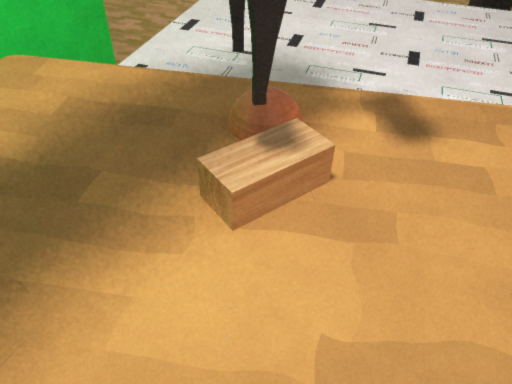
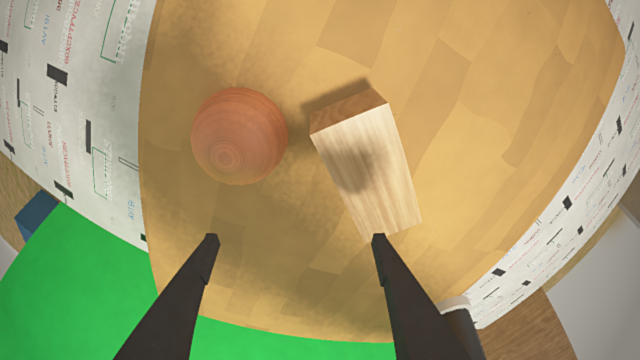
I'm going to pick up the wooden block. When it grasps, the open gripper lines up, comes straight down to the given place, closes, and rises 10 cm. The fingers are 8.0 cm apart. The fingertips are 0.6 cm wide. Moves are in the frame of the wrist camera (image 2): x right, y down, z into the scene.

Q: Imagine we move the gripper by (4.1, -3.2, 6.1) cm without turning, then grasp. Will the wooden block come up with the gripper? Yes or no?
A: Yes
